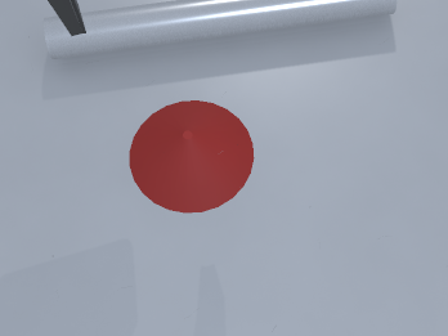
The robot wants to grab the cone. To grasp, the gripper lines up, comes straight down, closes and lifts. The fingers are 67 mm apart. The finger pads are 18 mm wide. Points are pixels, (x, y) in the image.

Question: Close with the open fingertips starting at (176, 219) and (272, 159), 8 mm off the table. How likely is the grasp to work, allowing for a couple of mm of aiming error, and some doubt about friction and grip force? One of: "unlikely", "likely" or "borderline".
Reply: unlikely
